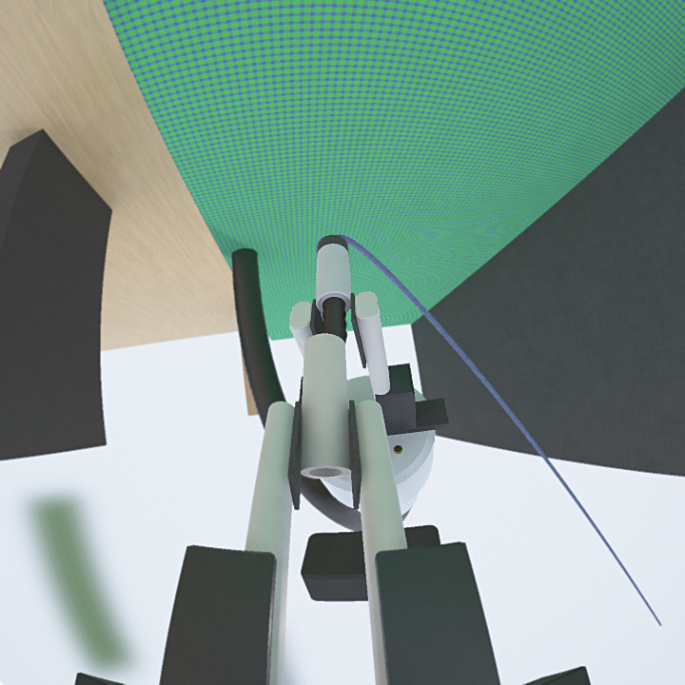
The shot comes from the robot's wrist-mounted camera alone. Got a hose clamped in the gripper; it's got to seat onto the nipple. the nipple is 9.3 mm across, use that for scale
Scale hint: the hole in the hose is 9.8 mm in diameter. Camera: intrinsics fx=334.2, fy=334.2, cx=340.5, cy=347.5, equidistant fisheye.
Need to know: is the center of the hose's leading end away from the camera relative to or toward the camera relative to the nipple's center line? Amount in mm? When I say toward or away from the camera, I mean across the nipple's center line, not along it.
0.0 mm

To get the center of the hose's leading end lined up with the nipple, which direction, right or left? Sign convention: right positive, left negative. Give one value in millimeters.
3.7

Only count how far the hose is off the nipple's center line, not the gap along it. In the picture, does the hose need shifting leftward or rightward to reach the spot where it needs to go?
It needs shifting rightward.

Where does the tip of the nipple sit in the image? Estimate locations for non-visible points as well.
(335, 345)

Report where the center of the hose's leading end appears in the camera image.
(324, 345)

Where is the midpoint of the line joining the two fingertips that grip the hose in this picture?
(325, 419)

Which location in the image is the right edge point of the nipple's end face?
(345, 345)

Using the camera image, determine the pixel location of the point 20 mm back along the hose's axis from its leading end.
(325, 395)

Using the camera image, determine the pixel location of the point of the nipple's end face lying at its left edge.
(324, 345)

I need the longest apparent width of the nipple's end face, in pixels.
20

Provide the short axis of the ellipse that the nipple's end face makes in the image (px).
12

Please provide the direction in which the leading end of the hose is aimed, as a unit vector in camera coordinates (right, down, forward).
[-0.03, -0.80, 0.60]

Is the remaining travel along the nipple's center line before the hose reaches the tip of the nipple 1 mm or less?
yes

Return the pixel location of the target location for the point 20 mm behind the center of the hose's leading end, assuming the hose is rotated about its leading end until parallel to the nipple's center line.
(325, 395)

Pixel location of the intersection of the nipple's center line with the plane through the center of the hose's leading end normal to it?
(335, 345)

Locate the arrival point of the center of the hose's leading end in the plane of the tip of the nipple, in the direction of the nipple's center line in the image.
(324, 345)

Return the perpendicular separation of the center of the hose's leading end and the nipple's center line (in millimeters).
3.7
